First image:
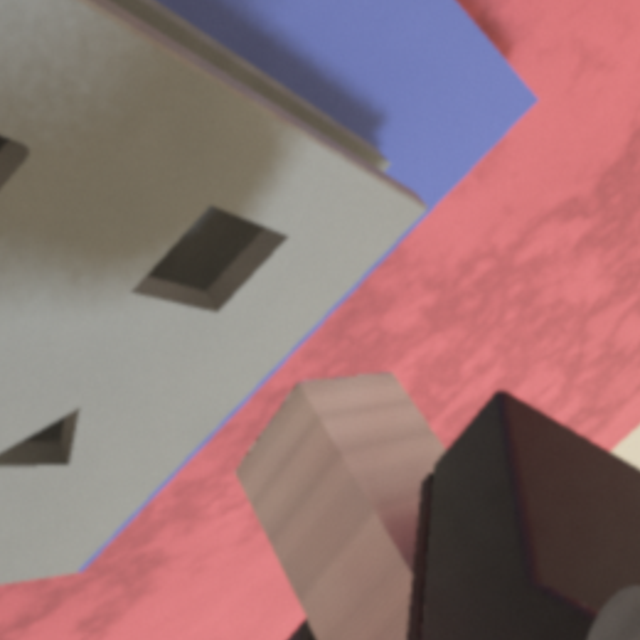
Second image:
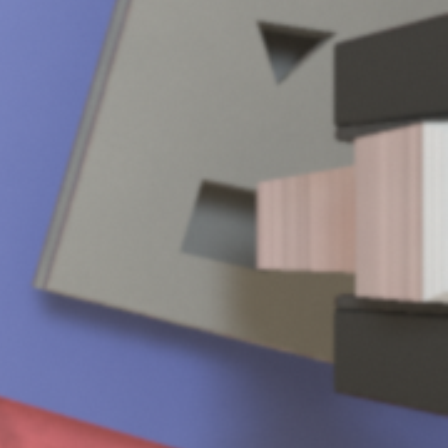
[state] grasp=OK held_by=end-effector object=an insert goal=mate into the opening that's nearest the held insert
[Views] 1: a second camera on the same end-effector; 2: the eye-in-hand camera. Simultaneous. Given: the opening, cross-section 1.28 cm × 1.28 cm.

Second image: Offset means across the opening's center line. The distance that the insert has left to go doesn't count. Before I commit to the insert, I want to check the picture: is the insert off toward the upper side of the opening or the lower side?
It's off toward the lower side in the picture.

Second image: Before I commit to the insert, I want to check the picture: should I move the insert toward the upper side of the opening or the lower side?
Move it toward the upper side in the picture.

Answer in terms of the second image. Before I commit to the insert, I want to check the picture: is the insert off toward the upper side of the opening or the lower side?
It's off toward the lower side in the picture.

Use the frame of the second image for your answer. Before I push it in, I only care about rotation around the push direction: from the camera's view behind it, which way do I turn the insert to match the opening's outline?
Clockwise

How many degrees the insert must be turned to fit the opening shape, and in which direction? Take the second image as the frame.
15° clockwise
